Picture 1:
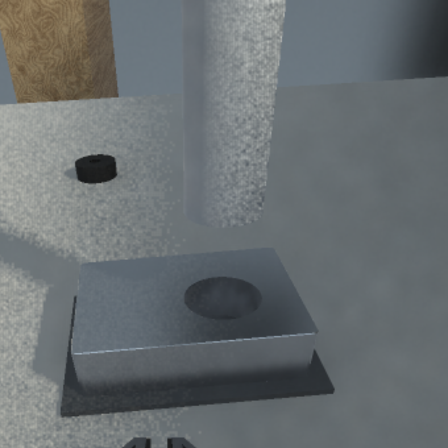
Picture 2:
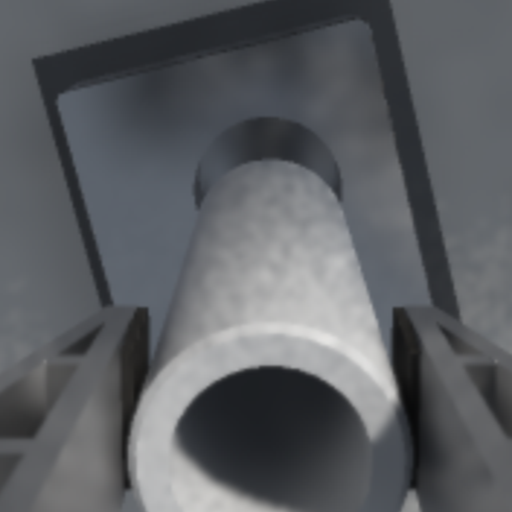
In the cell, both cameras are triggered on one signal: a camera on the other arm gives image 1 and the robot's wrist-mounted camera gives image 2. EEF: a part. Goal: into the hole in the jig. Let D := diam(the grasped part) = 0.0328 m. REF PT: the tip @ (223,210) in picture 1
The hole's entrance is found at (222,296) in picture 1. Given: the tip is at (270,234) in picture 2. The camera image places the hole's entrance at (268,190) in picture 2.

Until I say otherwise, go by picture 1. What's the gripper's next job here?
It's lined up and straight, so guide it straight in.
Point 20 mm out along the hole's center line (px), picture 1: (224,259)
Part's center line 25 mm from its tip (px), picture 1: (226,145)
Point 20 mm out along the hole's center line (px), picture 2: (268,206)
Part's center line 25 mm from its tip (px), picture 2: (270,263)
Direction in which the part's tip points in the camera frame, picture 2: [0.00, -0.18, 0.98]
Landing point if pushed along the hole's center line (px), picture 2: (270,196)
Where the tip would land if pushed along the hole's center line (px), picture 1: (219,297)
